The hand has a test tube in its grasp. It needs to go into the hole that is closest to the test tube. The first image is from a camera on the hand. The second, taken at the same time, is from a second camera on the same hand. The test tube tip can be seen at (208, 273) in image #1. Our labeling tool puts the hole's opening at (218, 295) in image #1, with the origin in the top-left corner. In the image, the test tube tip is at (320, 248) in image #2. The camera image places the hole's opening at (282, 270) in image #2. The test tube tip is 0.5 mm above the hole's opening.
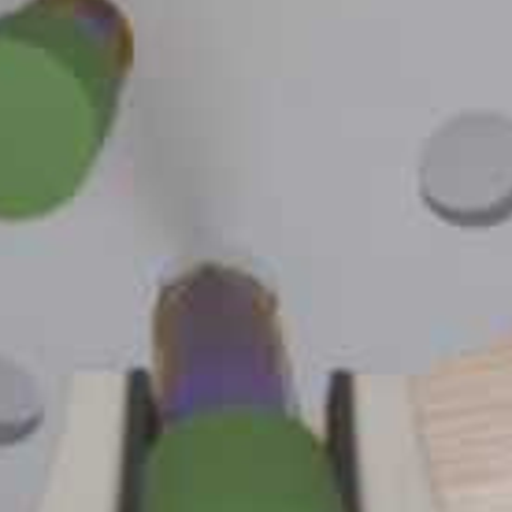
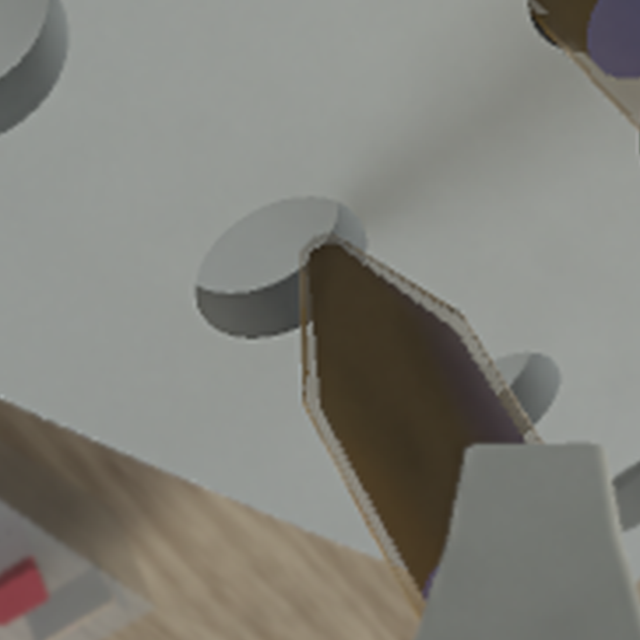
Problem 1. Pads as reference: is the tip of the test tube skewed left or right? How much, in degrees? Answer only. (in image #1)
Left, 5 degrees
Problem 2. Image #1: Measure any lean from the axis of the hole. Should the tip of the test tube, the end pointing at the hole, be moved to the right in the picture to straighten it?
Yes
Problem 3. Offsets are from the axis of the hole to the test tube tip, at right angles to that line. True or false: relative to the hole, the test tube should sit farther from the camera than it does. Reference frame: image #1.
True
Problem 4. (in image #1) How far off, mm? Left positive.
1.5 mm
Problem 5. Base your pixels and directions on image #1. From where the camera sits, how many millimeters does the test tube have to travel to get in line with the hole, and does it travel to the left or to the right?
1.5 mm, to the right
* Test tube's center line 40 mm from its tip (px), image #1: (236, 485)
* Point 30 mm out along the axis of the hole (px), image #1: (201, 442)
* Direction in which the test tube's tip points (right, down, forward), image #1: [-0.10, -0.35, 0.93]
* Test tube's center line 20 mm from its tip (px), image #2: (436, 453)
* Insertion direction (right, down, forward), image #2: [-0.50, -0.64, 0.58]
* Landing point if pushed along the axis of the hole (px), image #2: (318, 244)
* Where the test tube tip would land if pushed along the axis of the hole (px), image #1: (208, 271)
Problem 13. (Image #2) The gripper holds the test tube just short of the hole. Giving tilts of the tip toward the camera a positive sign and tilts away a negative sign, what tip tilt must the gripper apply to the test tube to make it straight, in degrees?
-7°
